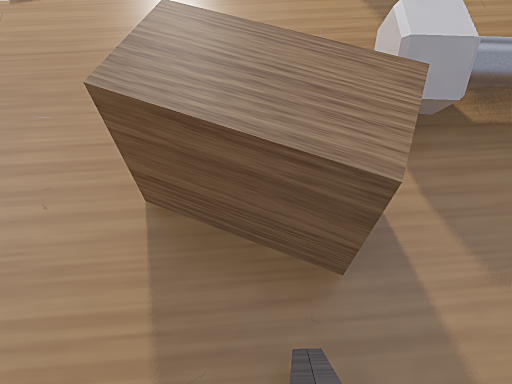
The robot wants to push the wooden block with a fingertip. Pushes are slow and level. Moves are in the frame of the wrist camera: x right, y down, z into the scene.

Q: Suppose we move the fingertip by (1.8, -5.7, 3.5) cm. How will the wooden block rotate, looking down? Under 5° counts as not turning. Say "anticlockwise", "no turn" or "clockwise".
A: anticlockwise
